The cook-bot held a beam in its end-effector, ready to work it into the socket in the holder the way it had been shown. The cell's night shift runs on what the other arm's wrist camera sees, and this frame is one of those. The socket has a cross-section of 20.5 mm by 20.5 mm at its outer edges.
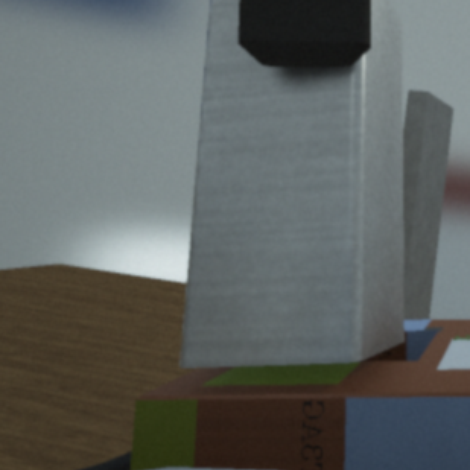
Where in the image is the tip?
(303, 352)
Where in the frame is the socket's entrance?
(356, 344)
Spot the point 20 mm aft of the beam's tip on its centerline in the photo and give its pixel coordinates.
(309, 185)
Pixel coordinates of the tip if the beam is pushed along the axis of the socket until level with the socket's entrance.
(303, 367)
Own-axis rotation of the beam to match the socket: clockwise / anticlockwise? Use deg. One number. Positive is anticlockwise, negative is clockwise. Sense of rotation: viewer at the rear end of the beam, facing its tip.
4
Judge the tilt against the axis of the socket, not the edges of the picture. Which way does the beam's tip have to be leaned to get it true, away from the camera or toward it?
Away
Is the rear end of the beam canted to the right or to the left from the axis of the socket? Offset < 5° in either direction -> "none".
none
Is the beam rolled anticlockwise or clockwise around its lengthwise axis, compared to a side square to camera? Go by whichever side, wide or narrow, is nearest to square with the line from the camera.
Clockwise
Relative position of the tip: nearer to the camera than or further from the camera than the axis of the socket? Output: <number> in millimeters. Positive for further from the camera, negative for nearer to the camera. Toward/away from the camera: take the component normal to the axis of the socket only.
-12
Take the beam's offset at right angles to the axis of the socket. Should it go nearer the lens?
No
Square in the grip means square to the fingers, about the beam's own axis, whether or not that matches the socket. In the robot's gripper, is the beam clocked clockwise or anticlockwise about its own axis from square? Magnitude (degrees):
15° clockwise
